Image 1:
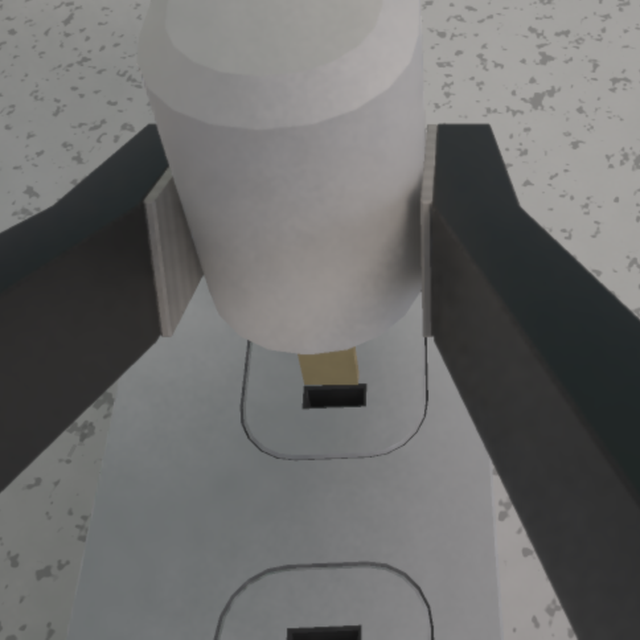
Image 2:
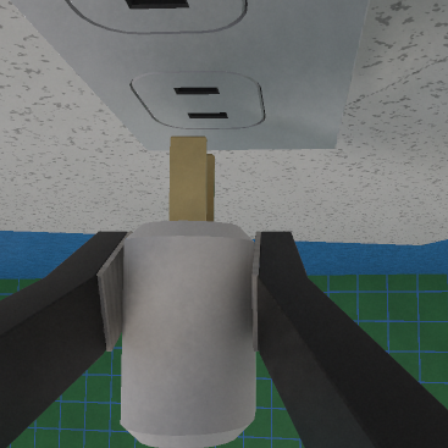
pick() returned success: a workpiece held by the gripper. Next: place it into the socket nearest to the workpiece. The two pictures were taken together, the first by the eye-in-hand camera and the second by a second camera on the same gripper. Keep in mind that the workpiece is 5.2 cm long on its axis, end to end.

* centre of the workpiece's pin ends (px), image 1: x=336, y=334
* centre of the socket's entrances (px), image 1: x=336, y=352
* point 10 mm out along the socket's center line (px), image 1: x=329, y=310
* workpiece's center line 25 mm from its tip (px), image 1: x=314, y=200
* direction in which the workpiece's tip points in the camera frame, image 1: [0.00, 0.68, 0.73]
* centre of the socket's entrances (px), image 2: x=202, y=104
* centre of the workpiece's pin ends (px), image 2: x=194, y=145
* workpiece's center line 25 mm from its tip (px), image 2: x=192, y=279
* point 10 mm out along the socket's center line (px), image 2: x=201, y=154
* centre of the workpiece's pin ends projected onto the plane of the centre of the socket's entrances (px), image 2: x=194, y=98
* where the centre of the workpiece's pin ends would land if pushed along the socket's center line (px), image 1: x=343, y=372
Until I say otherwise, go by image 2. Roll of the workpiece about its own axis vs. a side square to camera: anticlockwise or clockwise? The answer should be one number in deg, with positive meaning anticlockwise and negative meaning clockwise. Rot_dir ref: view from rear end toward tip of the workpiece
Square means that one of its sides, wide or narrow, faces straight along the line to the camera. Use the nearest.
+8
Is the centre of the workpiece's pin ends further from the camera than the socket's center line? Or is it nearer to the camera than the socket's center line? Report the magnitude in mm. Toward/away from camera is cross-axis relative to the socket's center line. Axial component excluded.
nearer, 2.8 mm
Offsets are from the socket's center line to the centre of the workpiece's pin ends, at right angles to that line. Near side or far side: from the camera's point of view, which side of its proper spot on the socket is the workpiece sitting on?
Near side
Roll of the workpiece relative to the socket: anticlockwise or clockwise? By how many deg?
clockwise, 2°
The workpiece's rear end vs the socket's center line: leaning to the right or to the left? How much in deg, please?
0°
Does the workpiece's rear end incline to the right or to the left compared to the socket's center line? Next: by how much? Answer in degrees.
0°
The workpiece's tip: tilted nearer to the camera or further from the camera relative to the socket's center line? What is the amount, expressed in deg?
nearer, 2°
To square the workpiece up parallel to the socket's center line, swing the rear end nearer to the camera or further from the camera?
nearer
